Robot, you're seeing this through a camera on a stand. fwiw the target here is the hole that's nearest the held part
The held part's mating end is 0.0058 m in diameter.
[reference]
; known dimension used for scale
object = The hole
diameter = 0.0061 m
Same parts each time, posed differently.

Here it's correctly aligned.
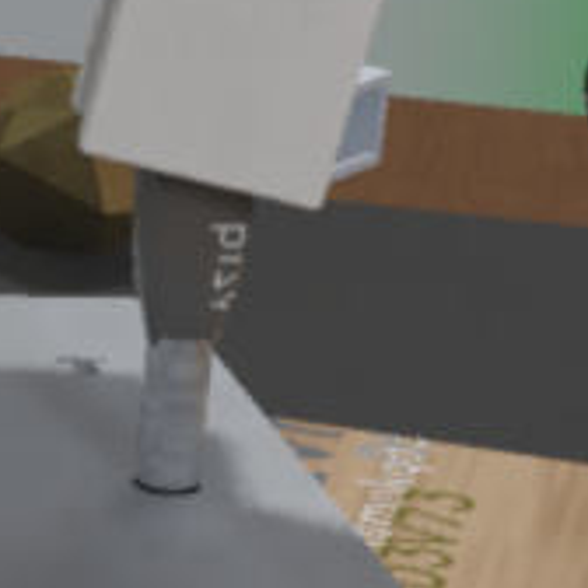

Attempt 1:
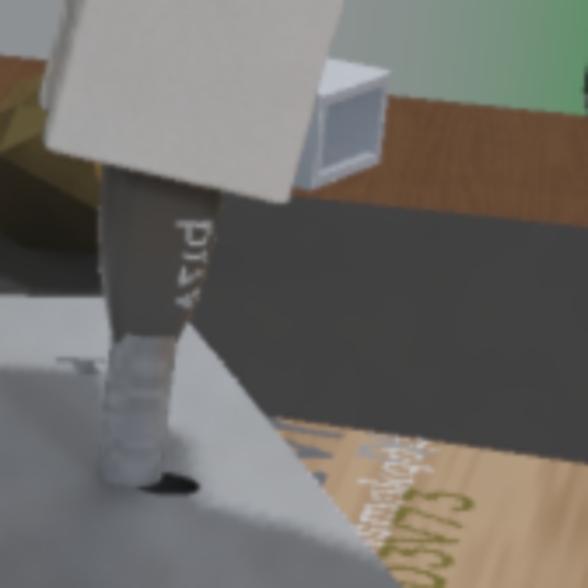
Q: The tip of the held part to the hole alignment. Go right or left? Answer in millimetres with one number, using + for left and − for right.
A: -3.4
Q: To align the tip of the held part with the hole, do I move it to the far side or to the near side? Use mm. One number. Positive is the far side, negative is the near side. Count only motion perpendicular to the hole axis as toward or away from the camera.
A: +0.4
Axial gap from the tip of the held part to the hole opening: 0.6 mm

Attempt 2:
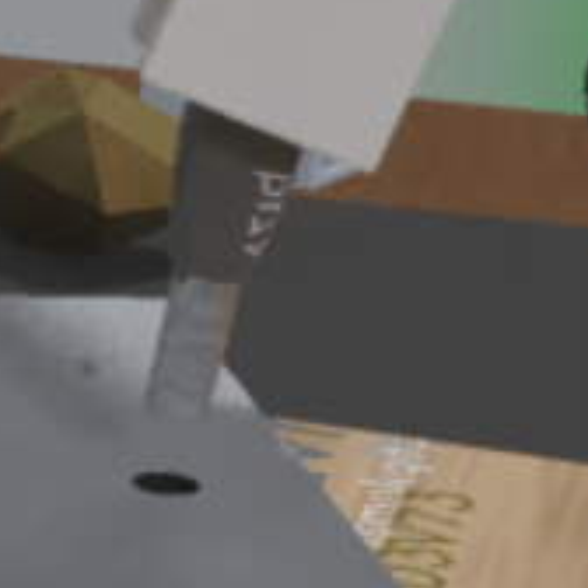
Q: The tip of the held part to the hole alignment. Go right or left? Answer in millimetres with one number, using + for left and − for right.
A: +0.2
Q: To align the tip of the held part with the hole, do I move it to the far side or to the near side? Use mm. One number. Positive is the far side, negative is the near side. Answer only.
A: +1.4
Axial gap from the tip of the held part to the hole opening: 7.1 mm

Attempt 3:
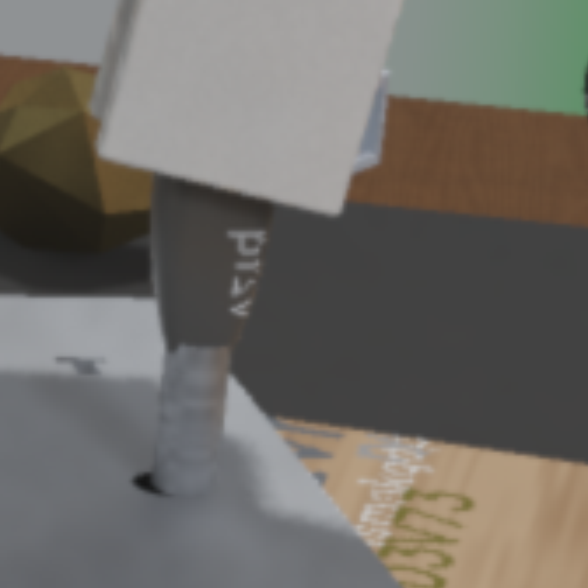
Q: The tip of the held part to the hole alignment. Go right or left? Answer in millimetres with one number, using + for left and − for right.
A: +1.6
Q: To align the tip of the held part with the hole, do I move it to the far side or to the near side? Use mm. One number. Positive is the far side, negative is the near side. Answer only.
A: +0.9
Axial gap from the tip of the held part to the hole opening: 0.3 mm

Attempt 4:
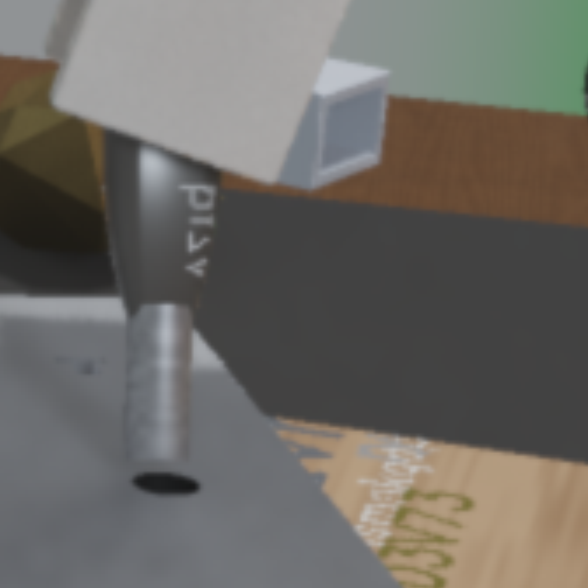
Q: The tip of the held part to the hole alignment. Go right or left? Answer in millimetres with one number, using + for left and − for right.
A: -1.0
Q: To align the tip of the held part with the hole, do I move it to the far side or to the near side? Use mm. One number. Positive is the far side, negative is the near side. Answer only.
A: -1.1
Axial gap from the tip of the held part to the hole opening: 1.7 mm

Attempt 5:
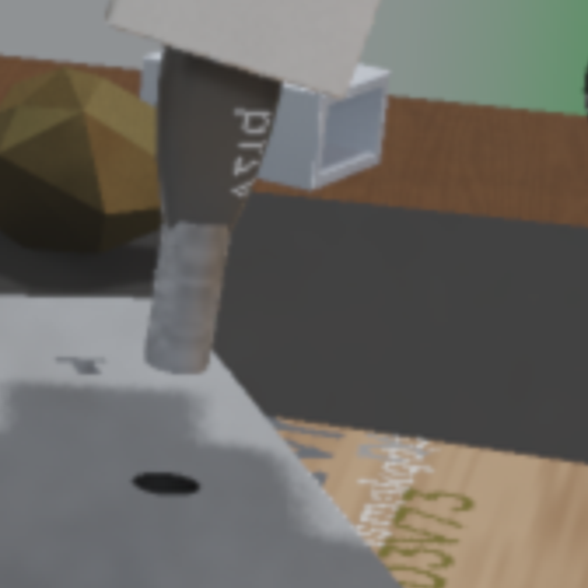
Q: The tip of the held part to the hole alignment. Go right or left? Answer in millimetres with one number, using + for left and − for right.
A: -0.2
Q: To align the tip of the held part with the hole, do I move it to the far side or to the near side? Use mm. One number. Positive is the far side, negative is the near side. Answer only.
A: -1.6
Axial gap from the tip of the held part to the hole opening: 10.6 mm
